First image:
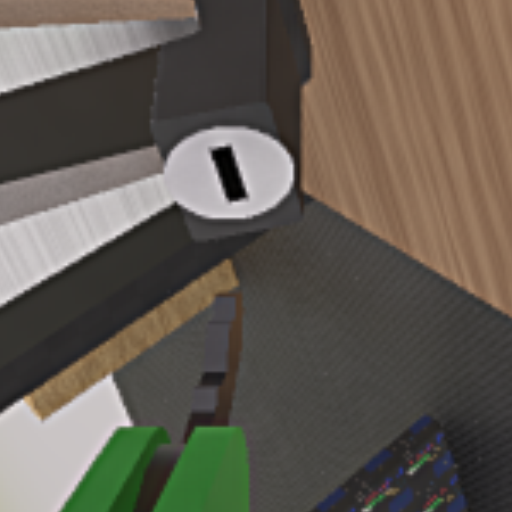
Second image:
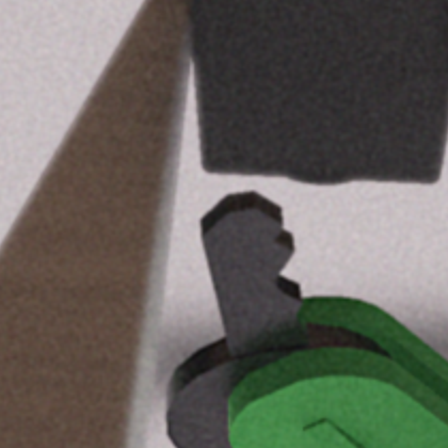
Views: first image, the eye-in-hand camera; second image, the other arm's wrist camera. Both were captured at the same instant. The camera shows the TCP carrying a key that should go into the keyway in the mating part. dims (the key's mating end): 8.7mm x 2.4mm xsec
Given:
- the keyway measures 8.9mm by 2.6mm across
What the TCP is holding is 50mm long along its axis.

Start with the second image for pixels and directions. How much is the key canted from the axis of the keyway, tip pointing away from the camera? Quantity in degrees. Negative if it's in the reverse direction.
5
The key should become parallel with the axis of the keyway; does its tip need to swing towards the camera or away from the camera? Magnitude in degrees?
Towards, 5°
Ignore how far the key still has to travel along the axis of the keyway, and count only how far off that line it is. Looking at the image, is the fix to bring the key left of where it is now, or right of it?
The fix is to bring it right.
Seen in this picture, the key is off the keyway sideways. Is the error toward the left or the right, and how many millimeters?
Toward the left, 7.3 mm
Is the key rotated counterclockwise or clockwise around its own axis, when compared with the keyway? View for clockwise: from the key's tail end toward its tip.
Clockwise
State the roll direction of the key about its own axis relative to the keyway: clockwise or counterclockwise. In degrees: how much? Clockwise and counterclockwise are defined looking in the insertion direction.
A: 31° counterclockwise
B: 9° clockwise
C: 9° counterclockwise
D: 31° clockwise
B
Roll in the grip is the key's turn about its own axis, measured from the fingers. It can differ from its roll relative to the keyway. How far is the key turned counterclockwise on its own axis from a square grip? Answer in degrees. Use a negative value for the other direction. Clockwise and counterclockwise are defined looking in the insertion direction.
0
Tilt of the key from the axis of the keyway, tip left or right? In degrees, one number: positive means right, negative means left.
-7
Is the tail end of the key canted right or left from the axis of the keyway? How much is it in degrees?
Right, 7°
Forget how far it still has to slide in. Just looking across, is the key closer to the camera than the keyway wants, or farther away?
closer
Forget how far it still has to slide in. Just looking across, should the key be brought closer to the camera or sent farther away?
farther away
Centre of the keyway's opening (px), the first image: [229, 174]
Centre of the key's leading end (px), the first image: [231, 300]
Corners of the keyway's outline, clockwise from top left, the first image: [208, 148], [231, 144], [249, 198], [227, 202]
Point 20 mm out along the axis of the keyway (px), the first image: [222, 318]
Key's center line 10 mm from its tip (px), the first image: [217, 373]
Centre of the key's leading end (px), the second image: [241, 201]
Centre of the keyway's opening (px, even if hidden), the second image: [323, 115]
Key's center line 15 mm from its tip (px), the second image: [260, 295]
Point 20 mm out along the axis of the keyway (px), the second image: [317, 243]
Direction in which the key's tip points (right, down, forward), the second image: [-0.09, -0.73, -0.68]
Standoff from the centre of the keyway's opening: 11.9 mm
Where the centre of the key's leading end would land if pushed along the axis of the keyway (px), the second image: [238, 121]
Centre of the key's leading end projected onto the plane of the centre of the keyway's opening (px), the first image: [235, 218]
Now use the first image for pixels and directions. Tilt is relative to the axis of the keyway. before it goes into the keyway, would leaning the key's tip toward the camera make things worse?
no
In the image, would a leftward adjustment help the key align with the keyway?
Yes
